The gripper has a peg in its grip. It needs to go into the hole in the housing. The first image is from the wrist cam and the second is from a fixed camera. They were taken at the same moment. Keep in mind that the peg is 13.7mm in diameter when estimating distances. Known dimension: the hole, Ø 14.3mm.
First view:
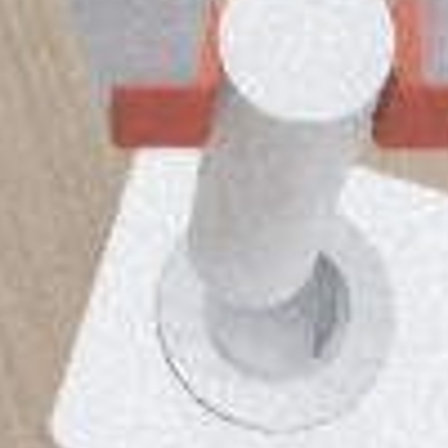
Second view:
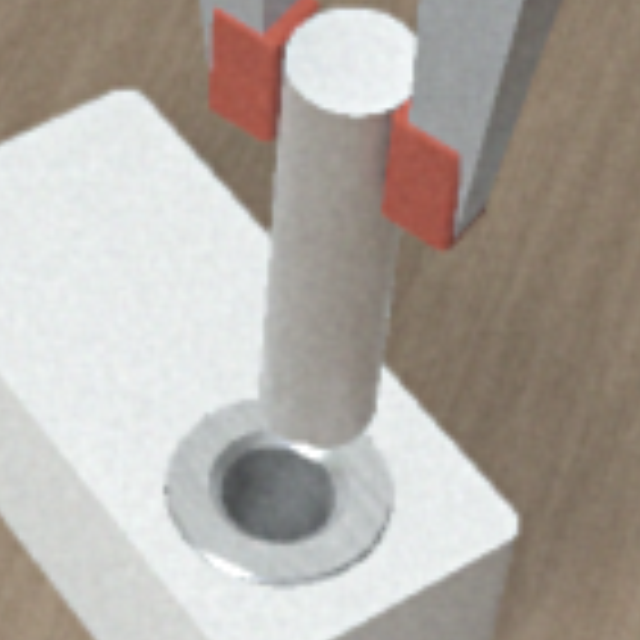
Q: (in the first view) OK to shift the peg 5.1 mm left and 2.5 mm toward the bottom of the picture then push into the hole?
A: No. That move goes the wrong way. Tilt the peg's back end 4 deg toward the bottom of the picture, pivoting on its leading end. Shift the peg 5.1 mm right and 2.5 mm toward the bottom of the picture. Then guide it straight in.
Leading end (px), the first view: x=251, y=244
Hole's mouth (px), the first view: x=276, y=308
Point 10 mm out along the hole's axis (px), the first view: x=285, y=293
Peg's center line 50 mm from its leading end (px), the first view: x=294, y=84
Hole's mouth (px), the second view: x=279, y=485
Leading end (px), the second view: x=317, y=398
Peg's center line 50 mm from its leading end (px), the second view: x=347, y=127
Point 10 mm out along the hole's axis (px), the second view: x=285, y=437
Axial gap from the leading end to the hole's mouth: 24.7 mm
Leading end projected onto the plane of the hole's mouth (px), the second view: x=300, y=520
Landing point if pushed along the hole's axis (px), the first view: x=232, y=287
